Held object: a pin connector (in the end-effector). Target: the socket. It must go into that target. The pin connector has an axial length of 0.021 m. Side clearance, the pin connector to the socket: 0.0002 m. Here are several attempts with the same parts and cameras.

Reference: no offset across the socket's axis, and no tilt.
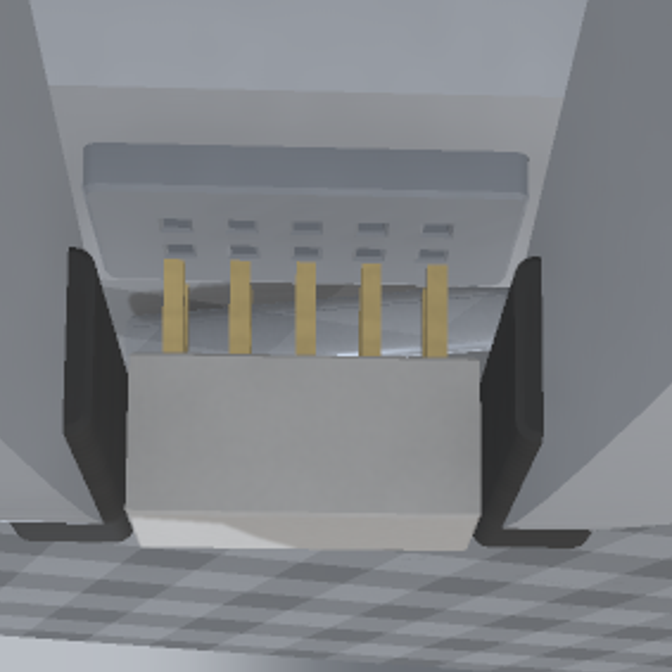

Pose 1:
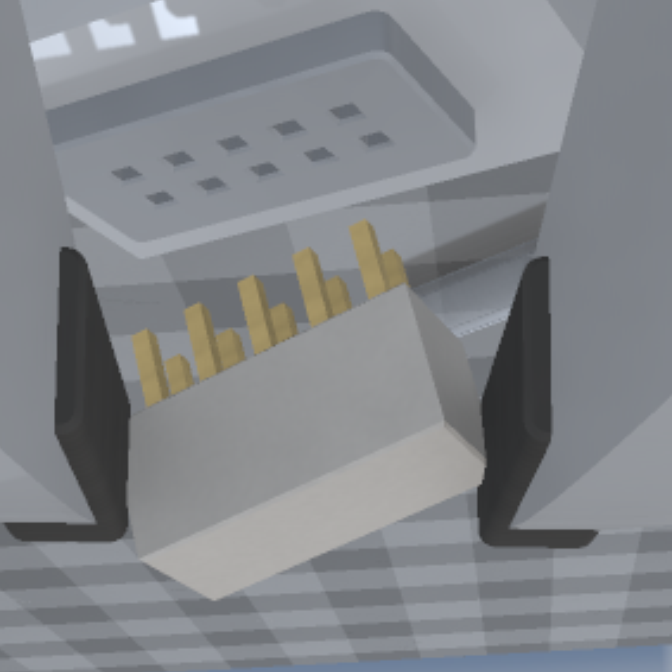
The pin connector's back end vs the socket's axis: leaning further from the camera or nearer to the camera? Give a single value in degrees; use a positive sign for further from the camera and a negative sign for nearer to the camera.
-11.3

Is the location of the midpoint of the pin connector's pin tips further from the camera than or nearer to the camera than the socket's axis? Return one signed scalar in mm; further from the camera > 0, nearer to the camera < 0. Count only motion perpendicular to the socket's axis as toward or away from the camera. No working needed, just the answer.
+1.6

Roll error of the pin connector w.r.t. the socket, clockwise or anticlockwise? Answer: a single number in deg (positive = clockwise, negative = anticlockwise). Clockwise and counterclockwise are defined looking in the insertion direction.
+1.6

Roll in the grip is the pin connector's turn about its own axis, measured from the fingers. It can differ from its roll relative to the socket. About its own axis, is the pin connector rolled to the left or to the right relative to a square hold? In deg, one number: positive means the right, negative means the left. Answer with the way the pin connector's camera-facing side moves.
-28.4

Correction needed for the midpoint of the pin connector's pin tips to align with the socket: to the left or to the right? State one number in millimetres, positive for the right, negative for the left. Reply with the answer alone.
-1.1
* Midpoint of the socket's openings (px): (248, 159)
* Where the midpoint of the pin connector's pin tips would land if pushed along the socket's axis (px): (261, 168)

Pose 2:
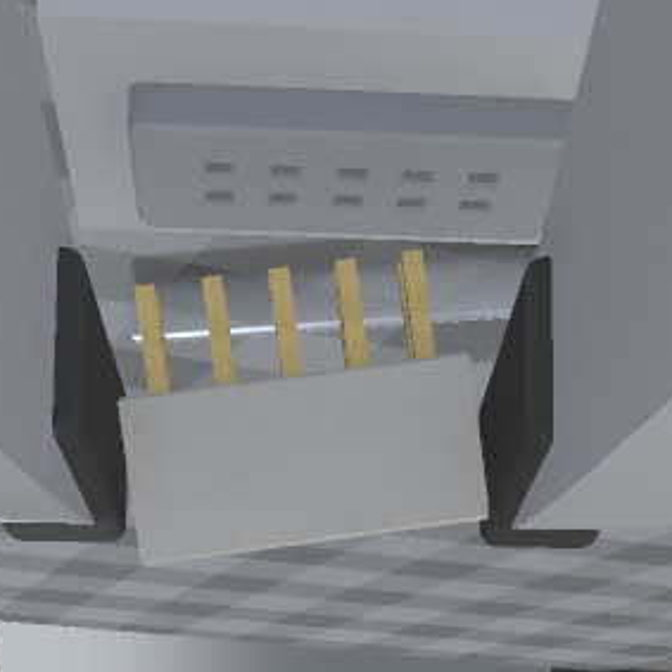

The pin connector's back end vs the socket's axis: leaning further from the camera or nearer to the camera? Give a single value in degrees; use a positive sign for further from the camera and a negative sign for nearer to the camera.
+13.7

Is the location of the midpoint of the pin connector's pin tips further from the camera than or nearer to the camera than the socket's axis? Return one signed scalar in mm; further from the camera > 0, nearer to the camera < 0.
-0.9

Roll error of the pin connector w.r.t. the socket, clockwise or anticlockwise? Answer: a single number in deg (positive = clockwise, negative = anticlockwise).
-2.1

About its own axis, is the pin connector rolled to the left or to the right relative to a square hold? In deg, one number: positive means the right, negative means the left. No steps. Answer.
+1.0

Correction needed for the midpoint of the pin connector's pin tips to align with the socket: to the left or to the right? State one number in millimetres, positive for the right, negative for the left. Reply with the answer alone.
+5.4
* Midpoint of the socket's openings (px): (348, 189)
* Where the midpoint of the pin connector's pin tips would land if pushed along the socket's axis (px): (279, 183)

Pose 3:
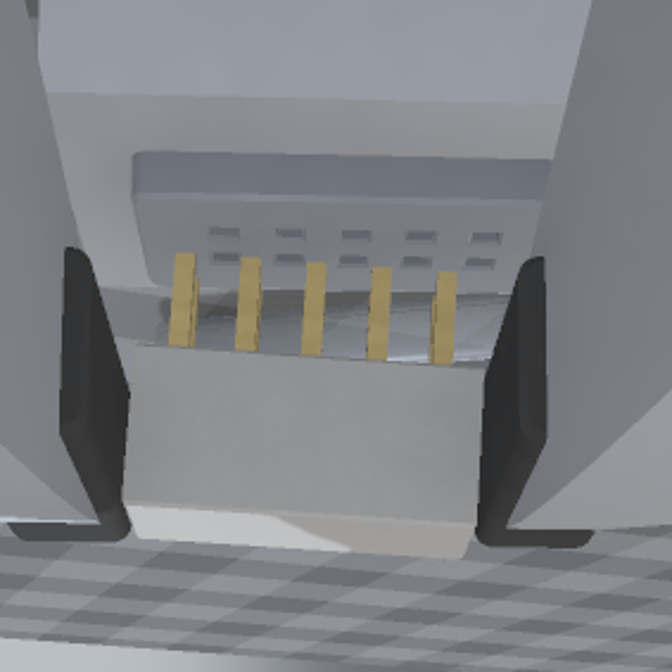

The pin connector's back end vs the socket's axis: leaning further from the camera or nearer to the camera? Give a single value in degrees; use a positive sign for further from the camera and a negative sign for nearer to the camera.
-0.1

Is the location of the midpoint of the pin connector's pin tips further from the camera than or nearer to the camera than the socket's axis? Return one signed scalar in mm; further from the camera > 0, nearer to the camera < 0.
+0.8

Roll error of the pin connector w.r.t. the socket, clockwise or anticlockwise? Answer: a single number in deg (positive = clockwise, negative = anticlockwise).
0.0

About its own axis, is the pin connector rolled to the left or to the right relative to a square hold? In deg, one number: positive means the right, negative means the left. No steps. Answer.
0.0

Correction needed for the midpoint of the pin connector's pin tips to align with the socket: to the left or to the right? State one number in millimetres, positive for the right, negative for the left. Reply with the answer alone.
+2.9
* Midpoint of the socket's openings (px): (353, 249)
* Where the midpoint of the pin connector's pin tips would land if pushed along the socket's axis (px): (316, 253)

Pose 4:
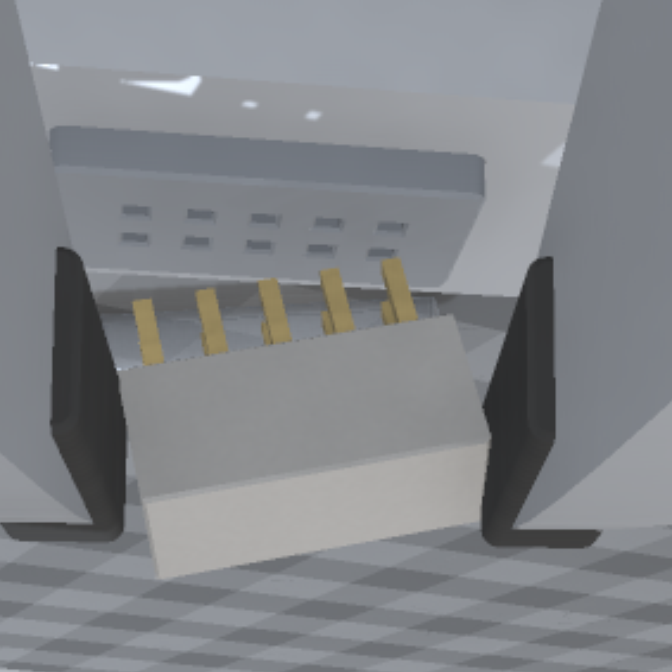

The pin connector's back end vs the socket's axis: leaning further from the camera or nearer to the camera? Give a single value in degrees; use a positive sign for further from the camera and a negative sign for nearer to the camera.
-18.9

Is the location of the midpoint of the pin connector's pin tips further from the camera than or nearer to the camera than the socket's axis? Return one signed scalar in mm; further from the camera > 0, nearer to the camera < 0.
+2.9

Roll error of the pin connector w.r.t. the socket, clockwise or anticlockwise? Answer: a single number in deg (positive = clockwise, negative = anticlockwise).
-6.1

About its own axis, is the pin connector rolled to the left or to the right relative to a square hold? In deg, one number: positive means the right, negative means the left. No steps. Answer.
-2.0

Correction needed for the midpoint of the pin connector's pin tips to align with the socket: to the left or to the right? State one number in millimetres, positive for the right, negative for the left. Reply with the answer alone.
-0.7
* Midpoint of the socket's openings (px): (261, 234)
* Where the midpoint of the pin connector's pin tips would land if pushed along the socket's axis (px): (269, 249)

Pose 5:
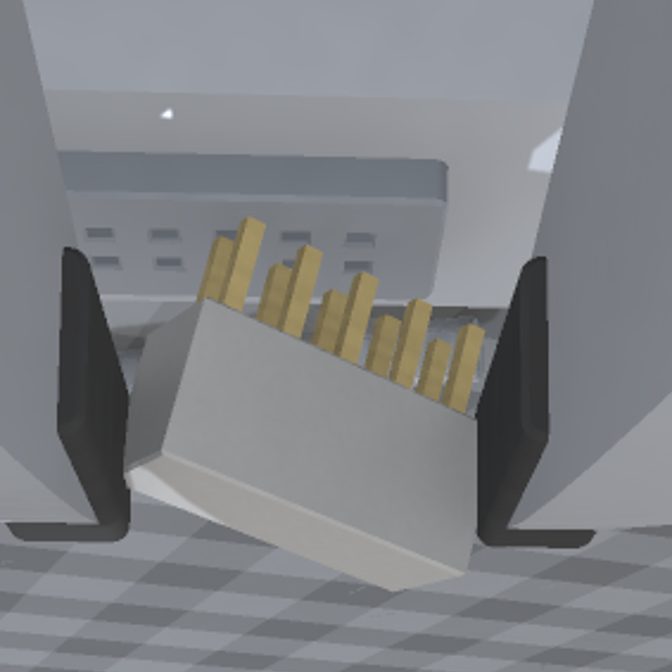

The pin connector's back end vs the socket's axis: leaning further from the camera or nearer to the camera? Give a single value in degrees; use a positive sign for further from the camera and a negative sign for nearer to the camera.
-0.3

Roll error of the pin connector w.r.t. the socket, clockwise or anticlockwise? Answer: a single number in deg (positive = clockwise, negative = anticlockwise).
+27.2

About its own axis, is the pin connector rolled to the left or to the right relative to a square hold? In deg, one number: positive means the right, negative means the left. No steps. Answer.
+27.3

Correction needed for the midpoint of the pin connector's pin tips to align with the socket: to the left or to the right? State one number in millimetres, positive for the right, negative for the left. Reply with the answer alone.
-9.6
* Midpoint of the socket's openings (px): (230, 251)
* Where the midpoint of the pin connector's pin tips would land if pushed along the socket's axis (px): (351, 253)

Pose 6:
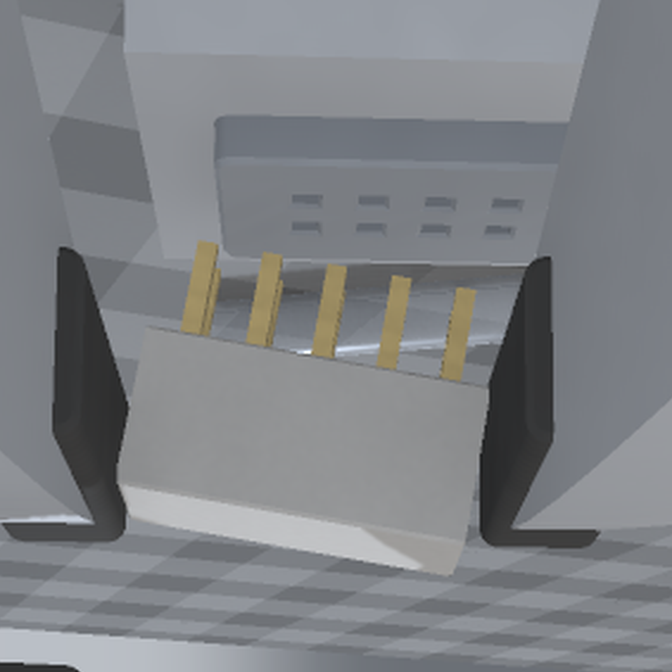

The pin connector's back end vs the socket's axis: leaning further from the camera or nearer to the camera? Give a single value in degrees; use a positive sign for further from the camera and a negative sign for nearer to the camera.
-0.9

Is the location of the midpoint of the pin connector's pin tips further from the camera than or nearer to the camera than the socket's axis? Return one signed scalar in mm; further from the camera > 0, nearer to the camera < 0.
+4.3

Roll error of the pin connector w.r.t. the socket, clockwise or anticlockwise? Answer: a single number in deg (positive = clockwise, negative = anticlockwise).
0.0

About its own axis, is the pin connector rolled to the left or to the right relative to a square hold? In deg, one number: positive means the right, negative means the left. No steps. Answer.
0.0

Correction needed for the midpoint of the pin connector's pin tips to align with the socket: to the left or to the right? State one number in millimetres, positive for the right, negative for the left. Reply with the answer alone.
+7.8
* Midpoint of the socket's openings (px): (436, 218)
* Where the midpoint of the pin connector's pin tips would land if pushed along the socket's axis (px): (336, 239)

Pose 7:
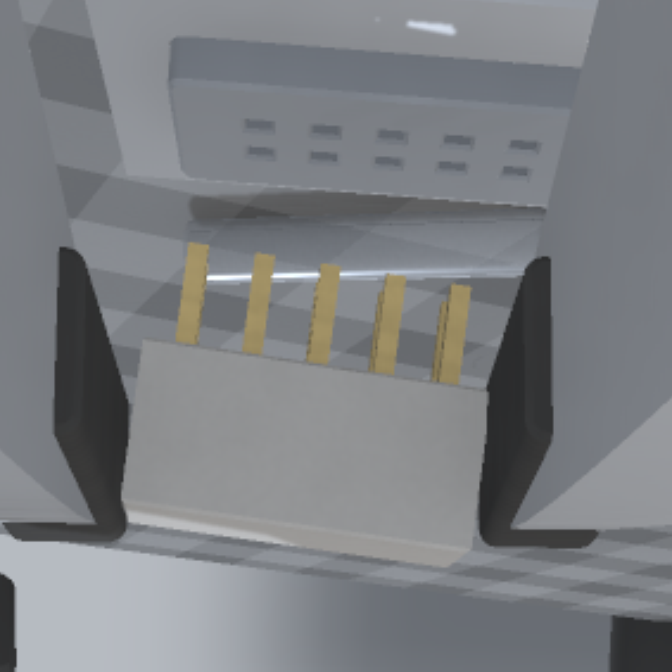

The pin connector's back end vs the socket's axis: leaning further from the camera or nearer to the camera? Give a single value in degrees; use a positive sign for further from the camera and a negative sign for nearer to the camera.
+3.0

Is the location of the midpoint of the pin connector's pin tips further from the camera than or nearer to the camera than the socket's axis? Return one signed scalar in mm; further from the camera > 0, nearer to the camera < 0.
+2.0

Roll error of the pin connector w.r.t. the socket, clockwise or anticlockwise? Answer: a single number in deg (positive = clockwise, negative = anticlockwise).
+3.6

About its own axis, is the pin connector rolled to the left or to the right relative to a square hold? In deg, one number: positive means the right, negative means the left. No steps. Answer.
+3.5

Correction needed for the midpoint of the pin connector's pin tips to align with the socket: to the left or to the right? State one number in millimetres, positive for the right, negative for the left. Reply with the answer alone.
+4.2
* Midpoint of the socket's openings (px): (389, 150)
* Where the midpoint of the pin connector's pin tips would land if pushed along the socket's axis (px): (335, 157)
